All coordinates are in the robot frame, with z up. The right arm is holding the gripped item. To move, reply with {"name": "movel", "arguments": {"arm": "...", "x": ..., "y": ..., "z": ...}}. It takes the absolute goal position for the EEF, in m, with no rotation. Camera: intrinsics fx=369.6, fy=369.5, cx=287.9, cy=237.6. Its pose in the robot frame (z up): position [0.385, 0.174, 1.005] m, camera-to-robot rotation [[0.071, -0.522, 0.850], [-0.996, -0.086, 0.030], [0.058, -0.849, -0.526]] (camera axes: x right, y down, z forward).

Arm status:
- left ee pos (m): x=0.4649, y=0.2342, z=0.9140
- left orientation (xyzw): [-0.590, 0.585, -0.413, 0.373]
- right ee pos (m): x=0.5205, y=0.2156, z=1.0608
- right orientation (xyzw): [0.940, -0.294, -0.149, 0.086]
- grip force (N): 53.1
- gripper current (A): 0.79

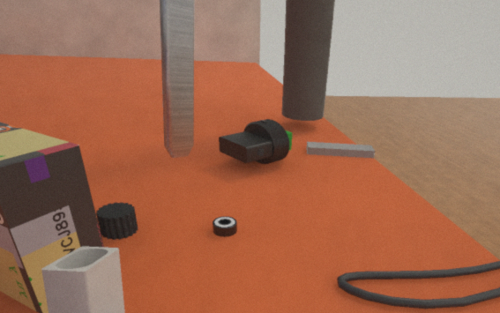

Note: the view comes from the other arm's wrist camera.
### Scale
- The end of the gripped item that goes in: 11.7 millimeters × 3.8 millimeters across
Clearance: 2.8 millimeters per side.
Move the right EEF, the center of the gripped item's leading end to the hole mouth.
{"name": "movel", "arguments": {"arm": "right", "x": 0.4787, "y": 0.2319, "z": 1.0435}}
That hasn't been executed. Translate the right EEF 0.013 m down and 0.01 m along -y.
{"name": "movel", "arguments": {"arm": "right", "x": 0.5205, "y": 0.2056, "z": 1.0478}}
